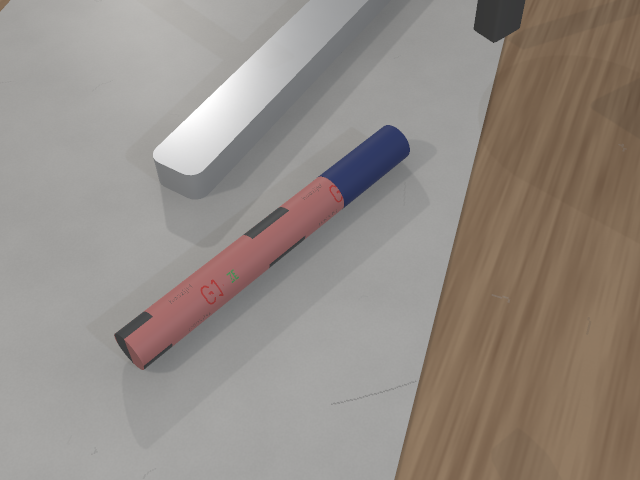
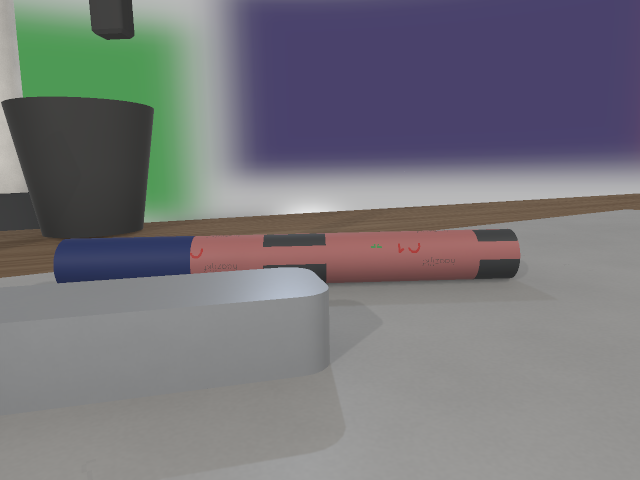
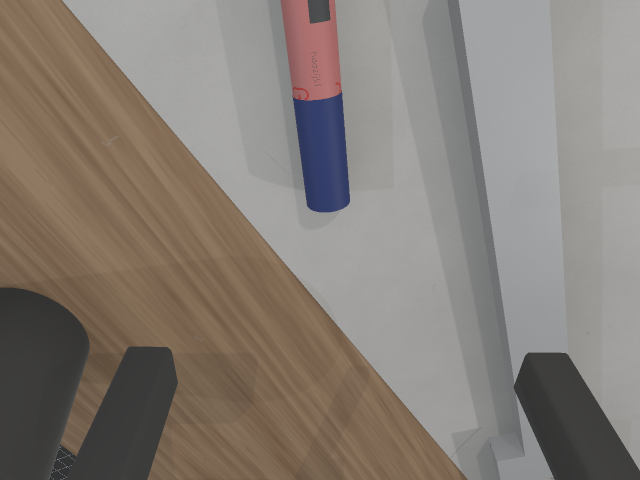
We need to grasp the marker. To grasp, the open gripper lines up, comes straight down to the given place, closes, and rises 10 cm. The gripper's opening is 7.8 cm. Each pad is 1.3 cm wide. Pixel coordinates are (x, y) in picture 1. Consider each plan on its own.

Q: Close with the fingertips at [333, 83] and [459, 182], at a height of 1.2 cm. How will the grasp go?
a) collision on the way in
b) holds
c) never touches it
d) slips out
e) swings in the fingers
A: d

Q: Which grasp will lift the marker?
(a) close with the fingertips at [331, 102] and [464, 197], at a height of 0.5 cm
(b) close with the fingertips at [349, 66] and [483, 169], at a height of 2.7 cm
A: (a)

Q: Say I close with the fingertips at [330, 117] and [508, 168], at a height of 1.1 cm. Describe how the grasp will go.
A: It slips out as the fingers close.

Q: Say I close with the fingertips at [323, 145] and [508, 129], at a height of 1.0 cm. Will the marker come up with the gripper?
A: No.

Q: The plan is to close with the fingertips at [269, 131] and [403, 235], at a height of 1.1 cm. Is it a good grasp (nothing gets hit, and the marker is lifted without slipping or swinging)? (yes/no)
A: no
